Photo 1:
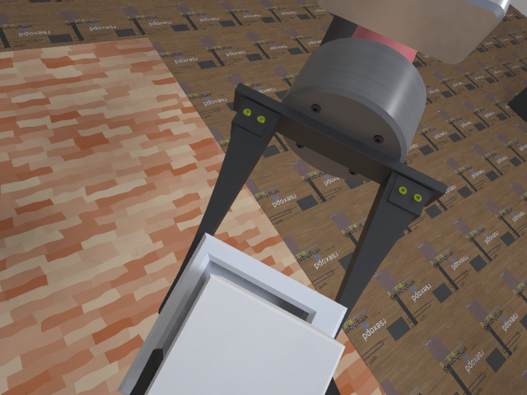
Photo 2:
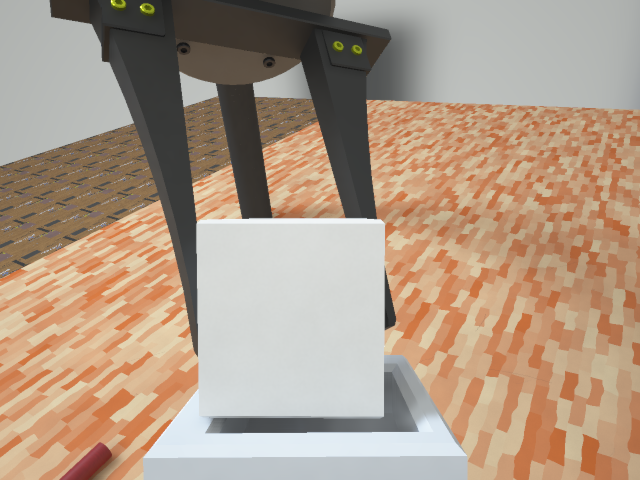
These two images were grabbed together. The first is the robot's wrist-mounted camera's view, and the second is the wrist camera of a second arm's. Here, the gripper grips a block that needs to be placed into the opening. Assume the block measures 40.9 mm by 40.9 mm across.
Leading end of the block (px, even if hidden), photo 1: (244, 352)
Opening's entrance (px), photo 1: (231, 339)
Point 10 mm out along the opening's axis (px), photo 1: (230, 345)
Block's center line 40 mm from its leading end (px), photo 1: (240, 379)
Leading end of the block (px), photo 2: (296, 385)
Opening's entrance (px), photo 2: (319, 391)
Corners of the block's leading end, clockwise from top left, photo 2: (237, 361), (364, 361), (379, 418), (203, 417)
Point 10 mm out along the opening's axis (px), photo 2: (319, 353)
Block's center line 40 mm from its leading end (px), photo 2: (296, 234)
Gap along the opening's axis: 1.2 mm
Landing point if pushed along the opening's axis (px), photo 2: (296, 389)
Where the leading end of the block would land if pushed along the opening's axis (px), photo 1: (244, 352)

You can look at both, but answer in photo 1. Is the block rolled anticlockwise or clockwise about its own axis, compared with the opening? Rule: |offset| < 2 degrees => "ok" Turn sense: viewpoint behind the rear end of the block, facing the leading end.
ok

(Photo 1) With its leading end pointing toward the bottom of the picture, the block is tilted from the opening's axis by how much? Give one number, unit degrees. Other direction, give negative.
2

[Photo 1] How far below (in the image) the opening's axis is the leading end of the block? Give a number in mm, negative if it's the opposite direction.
4.3

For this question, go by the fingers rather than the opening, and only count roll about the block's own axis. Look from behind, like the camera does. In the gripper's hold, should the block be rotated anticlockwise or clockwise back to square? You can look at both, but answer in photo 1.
It should be rotated anticlockwise by 28 degrees.

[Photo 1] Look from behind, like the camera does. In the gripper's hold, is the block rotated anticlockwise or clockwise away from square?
It's rotated clockwise by 28 degrees.
